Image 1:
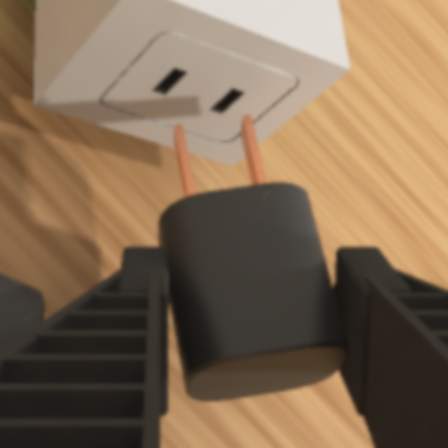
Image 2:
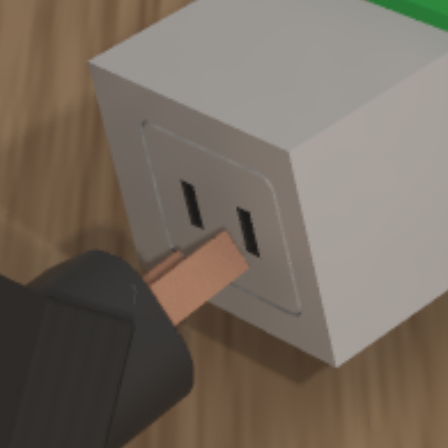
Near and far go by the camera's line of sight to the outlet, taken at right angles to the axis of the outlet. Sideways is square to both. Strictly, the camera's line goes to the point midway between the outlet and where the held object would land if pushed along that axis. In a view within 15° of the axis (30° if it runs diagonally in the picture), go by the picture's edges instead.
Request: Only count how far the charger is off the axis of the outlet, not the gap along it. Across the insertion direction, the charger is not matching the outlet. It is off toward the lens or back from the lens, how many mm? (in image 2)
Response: Toward the lens, 1.8 mm.
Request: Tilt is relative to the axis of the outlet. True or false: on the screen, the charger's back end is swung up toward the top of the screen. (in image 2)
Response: False
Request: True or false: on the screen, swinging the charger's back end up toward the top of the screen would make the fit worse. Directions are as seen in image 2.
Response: False
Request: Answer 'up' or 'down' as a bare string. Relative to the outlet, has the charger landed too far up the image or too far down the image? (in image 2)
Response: down
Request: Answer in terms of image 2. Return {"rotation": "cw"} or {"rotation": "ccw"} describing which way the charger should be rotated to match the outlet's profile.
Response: {"rotation": "cw"}
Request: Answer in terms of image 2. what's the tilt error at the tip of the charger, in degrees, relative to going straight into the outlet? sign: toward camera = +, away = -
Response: -7°
